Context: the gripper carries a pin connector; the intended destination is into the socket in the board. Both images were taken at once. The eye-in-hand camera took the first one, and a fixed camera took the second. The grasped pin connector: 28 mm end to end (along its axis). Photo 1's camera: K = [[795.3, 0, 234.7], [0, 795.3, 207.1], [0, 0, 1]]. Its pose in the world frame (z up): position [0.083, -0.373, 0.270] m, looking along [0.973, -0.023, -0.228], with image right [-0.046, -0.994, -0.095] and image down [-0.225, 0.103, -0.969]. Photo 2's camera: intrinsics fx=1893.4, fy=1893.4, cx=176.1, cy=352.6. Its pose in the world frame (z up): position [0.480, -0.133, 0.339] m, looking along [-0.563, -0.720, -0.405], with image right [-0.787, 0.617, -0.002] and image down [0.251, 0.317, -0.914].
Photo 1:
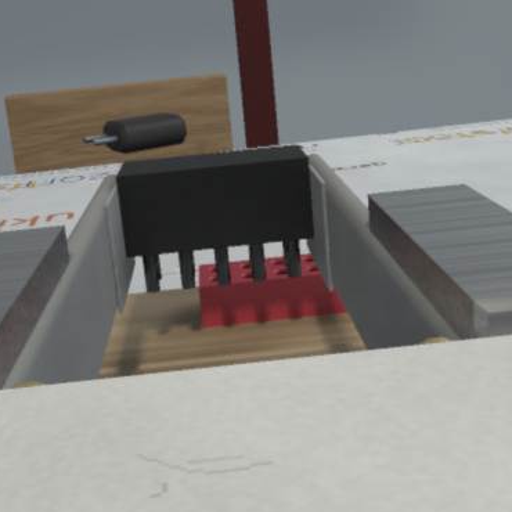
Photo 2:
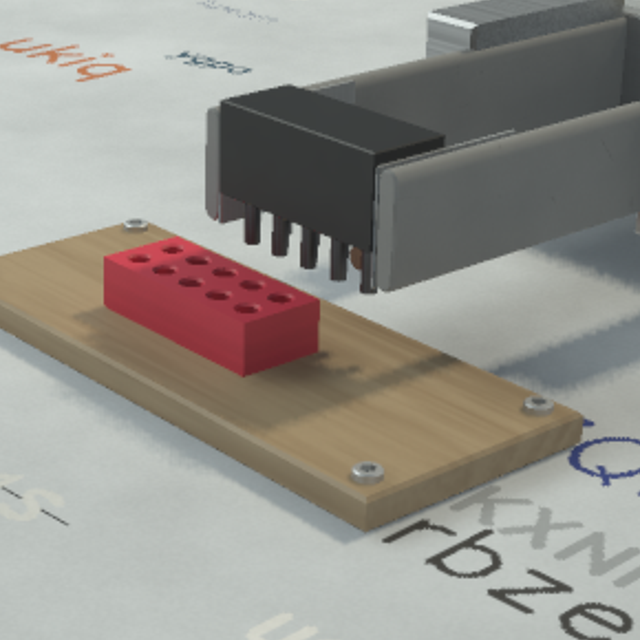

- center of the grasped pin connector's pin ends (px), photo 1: (223, 277)
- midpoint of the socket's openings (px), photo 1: (281, 266)
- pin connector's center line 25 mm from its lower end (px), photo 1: (212, 171)
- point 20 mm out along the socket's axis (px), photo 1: (275, 189)
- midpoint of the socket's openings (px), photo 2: (208, 277)
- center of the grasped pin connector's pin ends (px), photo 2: (324, 261)
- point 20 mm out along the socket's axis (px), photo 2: (209, 175)
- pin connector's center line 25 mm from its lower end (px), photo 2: (328, 131)
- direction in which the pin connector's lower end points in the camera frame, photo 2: [0.00, 0.91, 0.40]
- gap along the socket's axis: 3.9 mm
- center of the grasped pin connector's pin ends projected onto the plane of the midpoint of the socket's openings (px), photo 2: (324, 280)
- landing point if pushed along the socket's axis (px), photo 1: (225, 293)
